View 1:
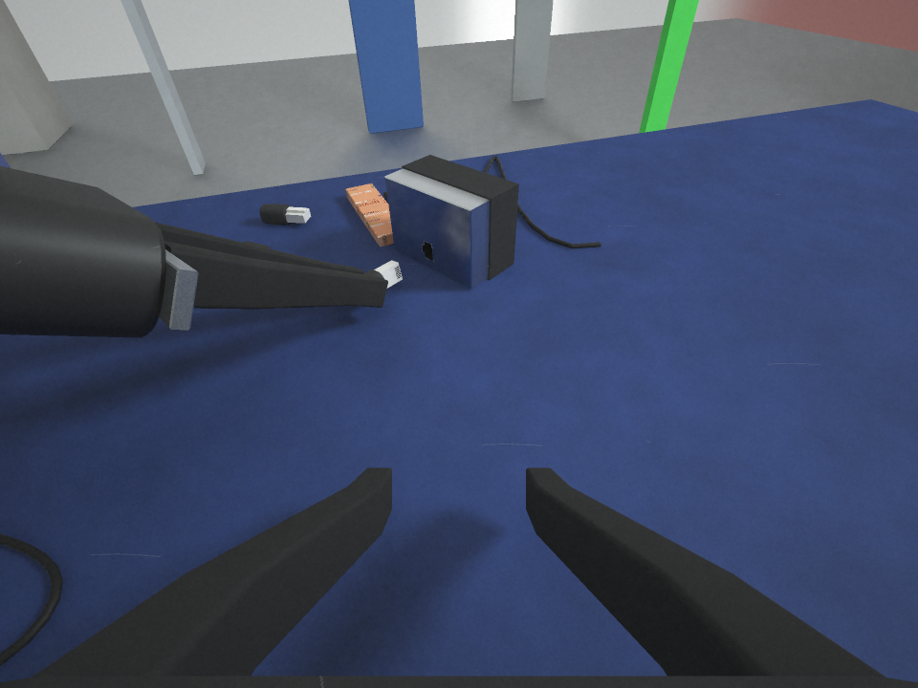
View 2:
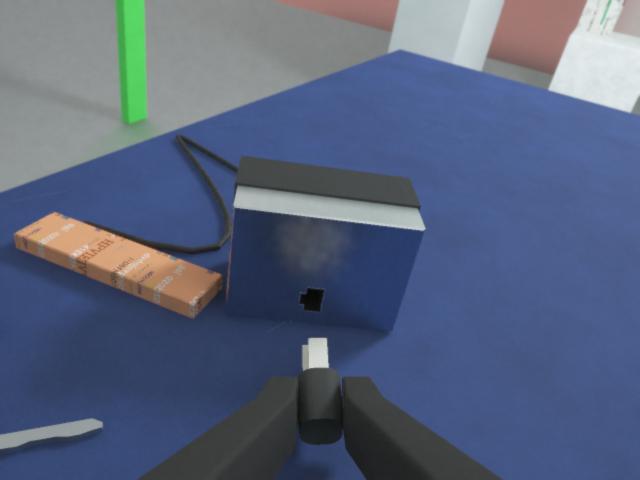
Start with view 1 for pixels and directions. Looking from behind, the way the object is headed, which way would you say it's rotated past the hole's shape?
Counterclockwise.
